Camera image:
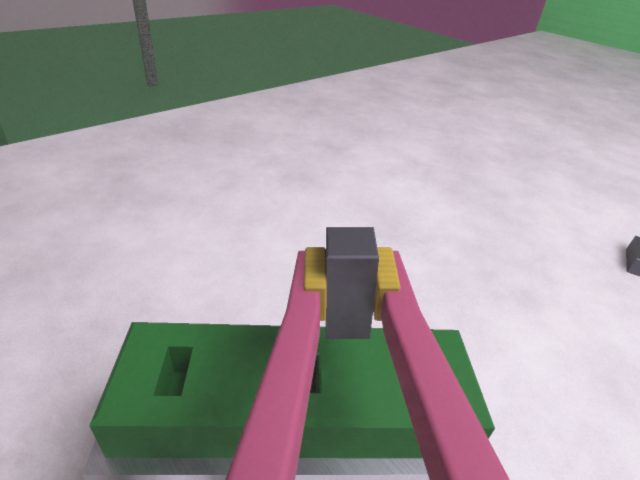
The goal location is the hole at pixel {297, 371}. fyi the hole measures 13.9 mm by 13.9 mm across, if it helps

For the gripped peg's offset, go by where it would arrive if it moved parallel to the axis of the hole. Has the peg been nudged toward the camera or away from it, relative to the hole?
Away from it
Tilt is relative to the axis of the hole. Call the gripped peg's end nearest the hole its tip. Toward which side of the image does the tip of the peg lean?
Right
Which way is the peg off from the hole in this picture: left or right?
right
